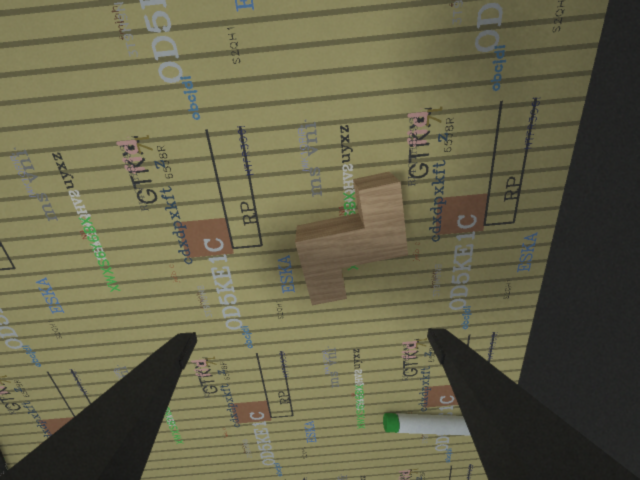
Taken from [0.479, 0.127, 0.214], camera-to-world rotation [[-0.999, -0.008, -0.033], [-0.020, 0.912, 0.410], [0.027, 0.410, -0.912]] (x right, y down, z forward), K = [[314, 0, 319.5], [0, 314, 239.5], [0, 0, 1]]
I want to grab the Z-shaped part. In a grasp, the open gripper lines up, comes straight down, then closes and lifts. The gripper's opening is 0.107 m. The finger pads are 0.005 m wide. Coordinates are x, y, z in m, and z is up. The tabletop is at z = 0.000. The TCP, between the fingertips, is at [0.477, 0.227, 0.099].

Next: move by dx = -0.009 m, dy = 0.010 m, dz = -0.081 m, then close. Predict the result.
It's held firmly, and lifts cleanly.

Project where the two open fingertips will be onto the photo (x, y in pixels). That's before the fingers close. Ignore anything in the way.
[249, 268] and [399, 266]

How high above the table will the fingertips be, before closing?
0.018 m

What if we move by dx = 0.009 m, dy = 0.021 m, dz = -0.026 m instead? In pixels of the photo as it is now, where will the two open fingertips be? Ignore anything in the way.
[202, 334] and [391, 330]

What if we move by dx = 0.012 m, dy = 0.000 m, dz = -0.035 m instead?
[195, 293] and [385, 290]

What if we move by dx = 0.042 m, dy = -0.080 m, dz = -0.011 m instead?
[66, 153] and [344, 152]

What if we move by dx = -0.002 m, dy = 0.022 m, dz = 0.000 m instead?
[207, 371] and [423, 367]
